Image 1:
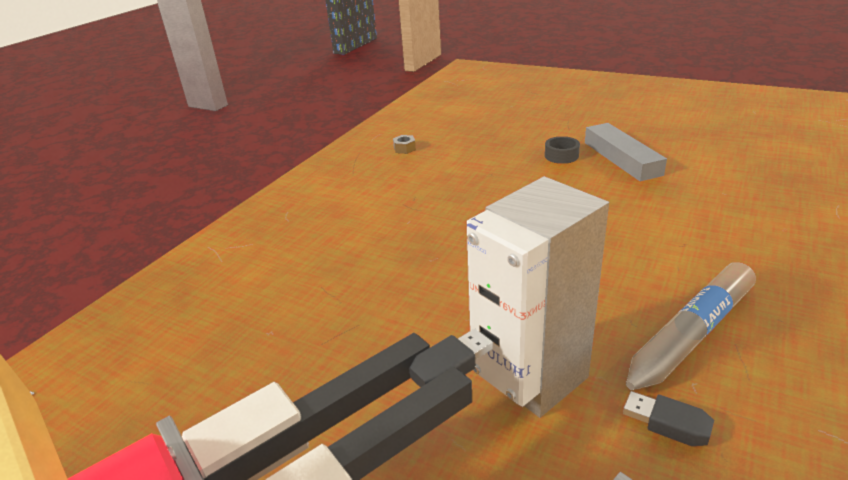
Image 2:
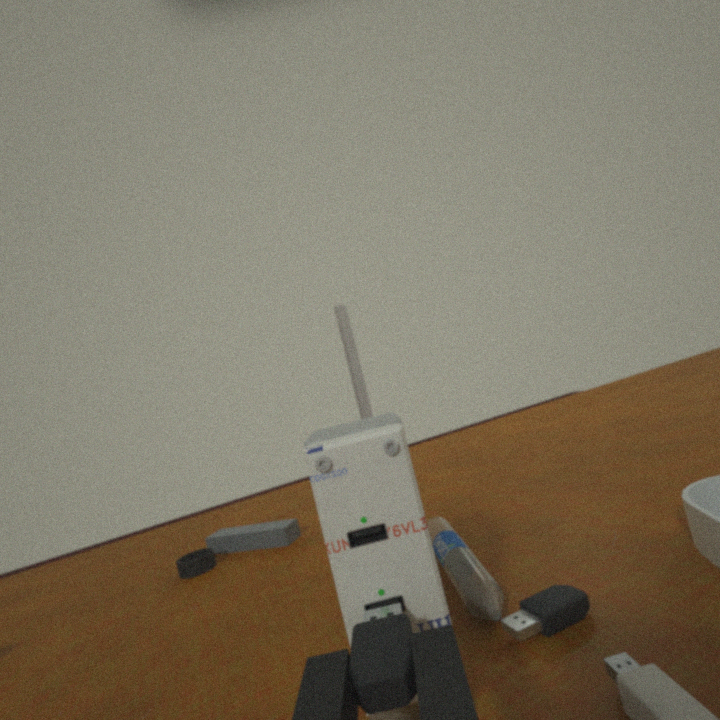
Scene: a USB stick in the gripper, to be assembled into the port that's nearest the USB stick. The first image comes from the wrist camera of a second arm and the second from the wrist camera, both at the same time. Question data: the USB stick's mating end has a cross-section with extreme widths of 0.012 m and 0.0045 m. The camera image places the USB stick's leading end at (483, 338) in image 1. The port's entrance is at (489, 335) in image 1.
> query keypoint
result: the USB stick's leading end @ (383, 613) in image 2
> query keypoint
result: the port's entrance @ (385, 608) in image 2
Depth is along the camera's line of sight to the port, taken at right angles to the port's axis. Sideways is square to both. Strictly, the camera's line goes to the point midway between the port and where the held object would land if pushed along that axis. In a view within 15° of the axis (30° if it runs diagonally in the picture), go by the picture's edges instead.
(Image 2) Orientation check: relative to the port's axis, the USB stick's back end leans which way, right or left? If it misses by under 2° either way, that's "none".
left
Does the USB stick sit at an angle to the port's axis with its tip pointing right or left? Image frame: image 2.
right
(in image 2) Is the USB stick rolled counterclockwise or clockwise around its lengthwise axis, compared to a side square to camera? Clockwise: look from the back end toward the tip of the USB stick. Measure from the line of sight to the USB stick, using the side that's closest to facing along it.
counterclockwise
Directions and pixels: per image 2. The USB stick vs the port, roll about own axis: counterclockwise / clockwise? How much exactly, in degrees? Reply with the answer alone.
0°
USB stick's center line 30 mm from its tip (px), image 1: (431, 370)
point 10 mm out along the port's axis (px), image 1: (473, 346)
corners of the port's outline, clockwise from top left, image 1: (479, 325), (499, 338), (499, 346), (479, 333)
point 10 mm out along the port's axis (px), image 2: (387, 623)
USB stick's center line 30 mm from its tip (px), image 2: (384, 674)
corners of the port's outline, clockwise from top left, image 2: (364, 605), (401, 595), (405, 610), (368, 620)
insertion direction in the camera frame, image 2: [-0.02, 0.04, 1.00]
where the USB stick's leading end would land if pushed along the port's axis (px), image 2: (382, 609)
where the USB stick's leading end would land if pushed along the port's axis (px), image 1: (488, 335)
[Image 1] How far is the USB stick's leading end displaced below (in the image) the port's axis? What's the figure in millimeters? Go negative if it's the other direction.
-0.5
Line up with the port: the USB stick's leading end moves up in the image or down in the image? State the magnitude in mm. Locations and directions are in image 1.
down, 0.5 mm
